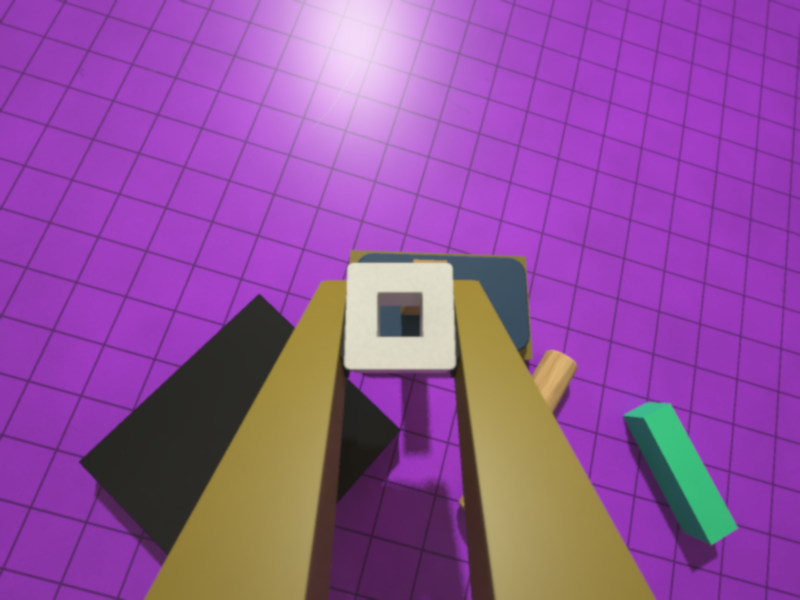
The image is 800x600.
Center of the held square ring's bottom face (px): [399, 325]
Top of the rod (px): [430, 276]
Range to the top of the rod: 11.8 cm
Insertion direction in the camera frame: [-0.10, 0.21, 0.97]
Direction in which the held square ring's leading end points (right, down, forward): [0.00, 0.24, 0.97]
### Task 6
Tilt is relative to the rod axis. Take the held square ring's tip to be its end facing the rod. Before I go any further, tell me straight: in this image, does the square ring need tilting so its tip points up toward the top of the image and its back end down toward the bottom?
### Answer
Yes
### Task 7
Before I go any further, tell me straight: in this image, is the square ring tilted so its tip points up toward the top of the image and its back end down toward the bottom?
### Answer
No
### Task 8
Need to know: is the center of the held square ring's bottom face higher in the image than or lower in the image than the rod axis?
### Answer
Lower
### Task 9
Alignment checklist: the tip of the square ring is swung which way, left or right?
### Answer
right
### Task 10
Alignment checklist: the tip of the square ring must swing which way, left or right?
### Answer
left
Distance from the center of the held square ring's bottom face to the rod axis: 18.7 mm
